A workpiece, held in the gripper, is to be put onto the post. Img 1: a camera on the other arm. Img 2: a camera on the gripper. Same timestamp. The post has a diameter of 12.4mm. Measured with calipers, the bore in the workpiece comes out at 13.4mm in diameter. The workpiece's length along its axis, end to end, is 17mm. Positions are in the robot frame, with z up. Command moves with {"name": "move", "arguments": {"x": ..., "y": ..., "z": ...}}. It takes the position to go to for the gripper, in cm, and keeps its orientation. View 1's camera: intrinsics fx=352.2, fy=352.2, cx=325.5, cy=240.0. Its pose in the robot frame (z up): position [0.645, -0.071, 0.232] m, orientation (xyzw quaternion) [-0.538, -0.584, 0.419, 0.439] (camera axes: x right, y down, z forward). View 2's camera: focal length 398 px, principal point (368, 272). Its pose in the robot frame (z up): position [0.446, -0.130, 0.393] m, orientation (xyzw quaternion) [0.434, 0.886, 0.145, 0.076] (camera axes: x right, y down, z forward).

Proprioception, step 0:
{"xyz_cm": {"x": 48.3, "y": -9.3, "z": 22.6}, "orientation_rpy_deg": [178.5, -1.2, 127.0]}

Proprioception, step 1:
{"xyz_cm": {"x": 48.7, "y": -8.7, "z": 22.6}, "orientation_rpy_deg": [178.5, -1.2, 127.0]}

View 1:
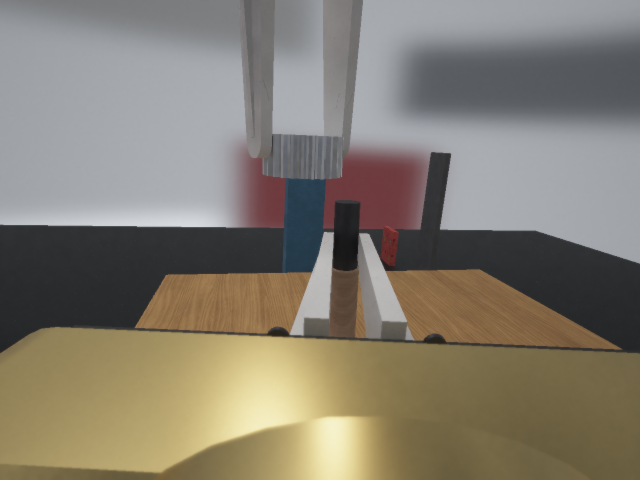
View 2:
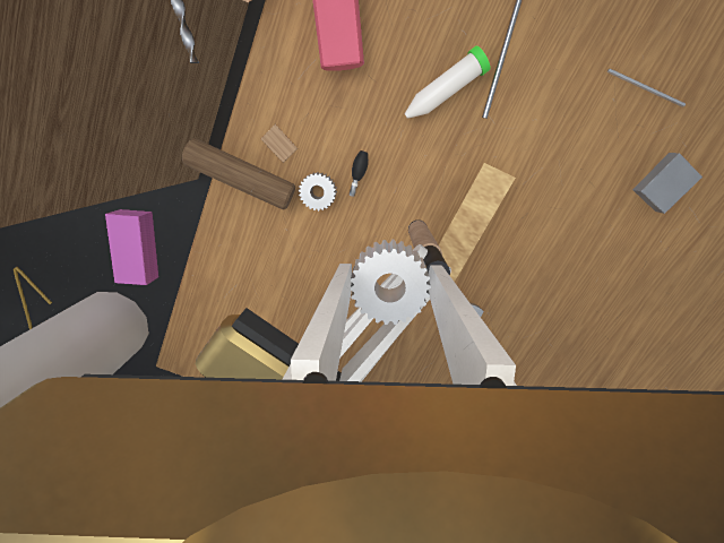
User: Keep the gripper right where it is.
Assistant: {"name": "move", "arguments": {"x": 48.7, "y": -8.7, "z": 22.6}}

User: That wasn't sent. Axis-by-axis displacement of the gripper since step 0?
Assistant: {"x": 0.4, "y": 0.6, "z": 0.0}

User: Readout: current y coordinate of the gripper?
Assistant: -8.7 cm
